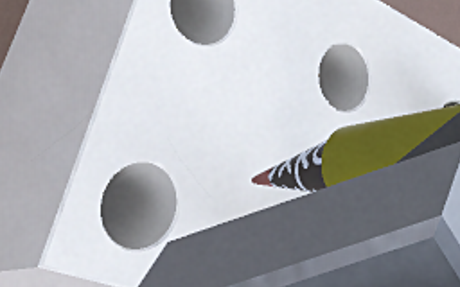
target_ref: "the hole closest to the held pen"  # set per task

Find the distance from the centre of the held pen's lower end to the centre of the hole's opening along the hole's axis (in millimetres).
32.9 mm
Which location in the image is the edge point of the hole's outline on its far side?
(178, 199)
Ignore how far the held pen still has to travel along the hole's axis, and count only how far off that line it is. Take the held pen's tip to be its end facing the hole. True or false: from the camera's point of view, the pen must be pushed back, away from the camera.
True
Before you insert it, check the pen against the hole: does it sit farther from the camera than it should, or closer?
Closer
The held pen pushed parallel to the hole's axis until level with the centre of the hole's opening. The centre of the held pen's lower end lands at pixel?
(110, 201)
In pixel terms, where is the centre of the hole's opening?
(141, 204)
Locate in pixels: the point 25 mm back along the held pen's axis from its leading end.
(380, 158)
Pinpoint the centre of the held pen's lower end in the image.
(254, 180)
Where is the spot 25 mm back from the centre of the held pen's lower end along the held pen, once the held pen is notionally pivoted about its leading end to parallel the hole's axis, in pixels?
(380, 161)
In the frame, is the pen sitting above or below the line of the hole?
Above
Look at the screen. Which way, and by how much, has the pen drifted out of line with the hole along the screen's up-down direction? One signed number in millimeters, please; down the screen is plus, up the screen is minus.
-1.3 mm
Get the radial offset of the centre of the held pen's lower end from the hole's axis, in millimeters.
5.7 mm
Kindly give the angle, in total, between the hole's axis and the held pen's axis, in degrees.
1°
